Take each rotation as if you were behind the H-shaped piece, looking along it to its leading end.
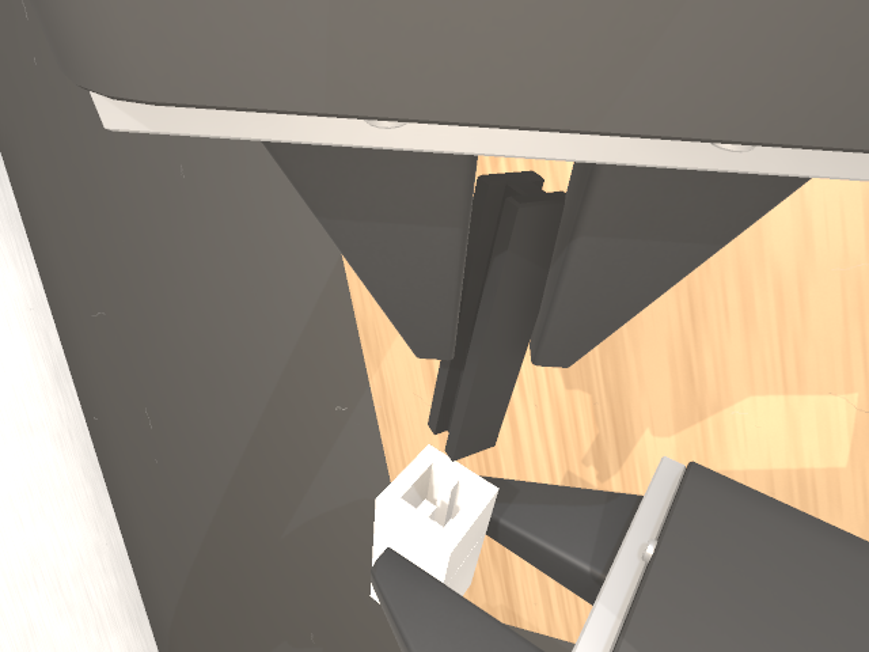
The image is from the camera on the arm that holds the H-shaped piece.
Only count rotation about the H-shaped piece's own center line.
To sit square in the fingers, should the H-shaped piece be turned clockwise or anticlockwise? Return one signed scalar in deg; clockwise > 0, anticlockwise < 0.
31
